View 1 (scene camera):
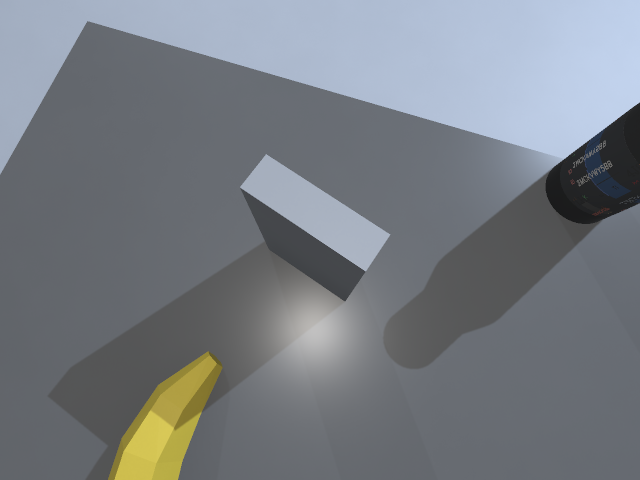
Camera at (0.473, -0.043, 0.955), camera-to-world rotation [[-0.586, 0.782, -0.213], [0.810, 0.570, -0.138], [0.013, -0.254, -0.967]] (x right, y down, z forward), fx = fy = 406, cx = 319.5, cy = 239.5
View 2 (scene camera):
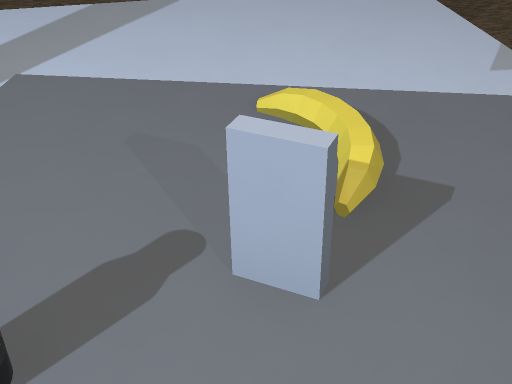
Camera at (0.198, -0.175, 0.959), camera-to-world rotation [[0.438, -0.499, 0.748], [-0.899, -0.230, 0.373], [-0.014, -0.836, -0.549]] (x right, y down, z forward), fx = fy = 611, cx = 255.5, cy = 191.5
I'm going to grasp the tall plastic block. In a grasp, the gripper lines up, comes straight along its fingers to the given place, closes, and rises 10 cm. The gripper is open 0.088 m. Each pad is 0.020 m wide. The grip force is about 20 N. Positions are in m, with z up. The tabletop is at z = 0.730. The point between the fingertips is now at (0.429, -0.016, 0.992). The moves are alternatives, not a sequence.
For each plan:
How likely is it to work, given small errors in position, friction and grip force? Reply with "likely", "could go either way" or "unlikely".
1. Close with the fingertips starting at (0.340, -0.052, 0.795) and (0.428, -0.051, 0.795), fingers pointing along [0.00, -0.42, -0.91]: unlikely
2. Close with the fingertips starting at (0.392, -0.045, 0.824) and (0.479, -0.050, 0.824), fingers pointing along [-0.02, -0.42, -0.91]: could go either way
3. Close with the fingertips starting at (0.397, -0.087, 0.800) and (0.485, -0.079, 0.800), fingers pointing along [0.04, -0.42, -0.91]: likely
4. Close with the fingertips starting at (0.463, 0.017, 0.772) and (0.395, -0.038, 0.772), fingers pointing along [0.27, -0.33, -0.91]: unlikely
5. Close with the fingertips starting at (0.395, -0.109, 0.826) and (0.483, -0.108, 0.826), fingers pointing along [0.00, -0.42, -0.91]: unlikely
